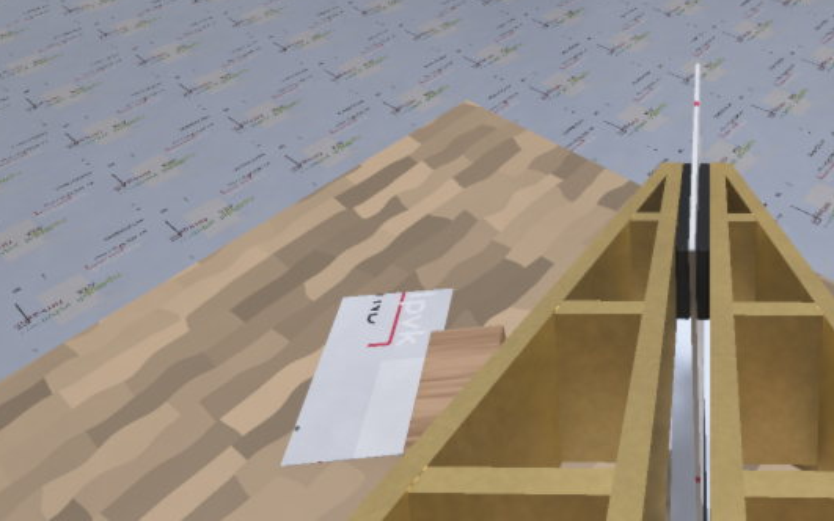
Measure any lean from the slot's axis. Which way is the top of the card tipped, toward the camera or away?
away

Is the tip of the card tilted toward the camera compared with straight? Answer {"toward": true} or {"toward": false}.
{"toward": true}

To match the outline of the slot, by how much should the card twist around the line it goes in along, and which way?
Anticlockwise, 2°.
